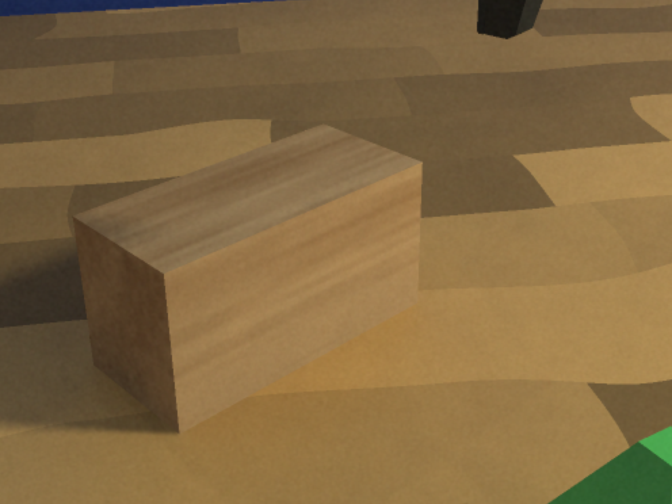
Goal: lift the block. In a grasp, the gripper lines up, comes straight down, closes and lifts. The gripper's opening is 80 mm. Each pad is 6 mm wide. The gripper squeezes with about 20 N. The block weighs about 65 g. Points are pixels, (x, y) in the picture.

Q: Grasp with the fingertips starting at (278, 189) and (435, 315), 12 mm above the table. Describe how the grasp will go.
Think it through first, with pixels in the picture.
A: Way in: clear.
The fingers overlap it by 29 mm from their tips.
Width at the pads: 36 mm
Once gripped, the pads press on it about 10° from head-on.
Weight: about 65 g
Center of mass: (258, 263), 33 mm horizontally from the middle of where it's gripped
The pads can hold that.
Answer: It's held firmly, and lifts cleanly.
